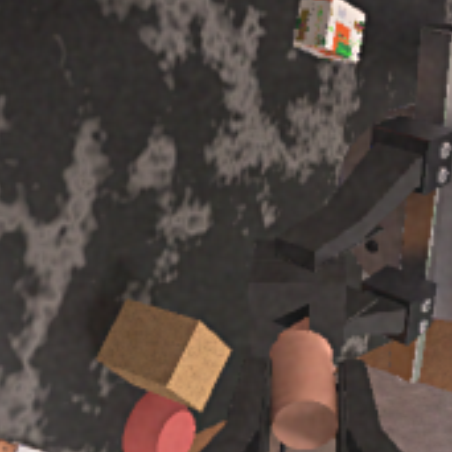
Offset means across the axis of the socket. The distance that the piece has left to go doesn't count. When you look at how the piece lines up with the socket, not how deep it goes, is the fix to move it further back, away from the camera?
Yes
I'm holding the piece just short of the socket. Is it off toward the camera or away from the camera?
It's off toward the camera.
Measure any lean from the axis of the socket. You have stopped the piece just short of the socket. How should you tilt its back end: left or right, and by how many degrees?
Left, 3.2°
